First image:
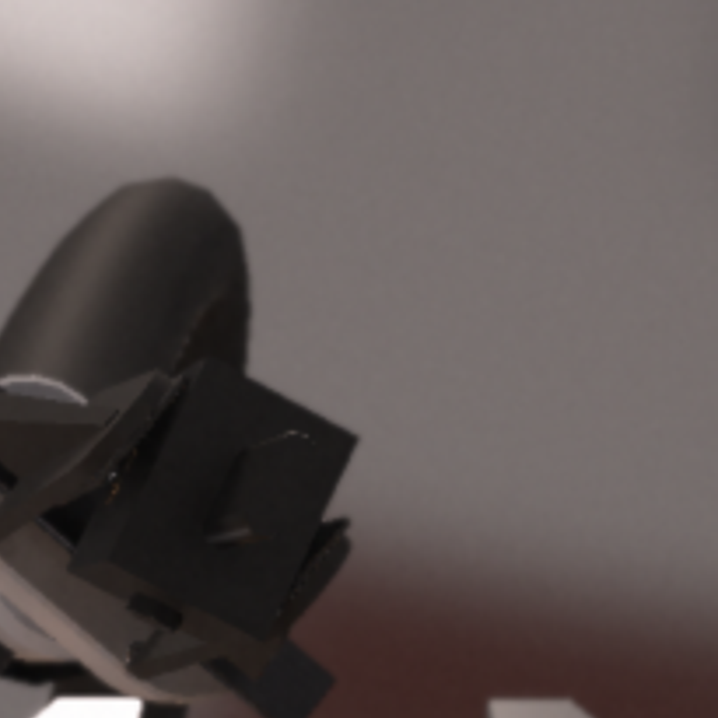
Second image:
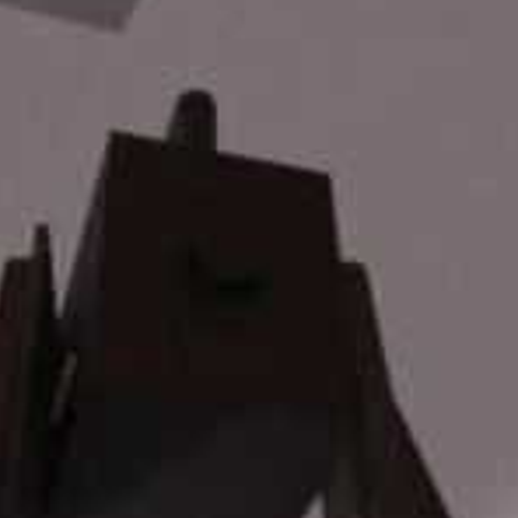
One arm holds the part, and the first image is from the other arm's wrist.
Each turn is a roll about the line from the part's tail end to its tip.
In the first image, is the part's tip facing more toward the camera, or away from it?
Toward
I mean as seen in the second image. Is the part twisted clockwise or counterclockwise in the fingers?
Clockwise
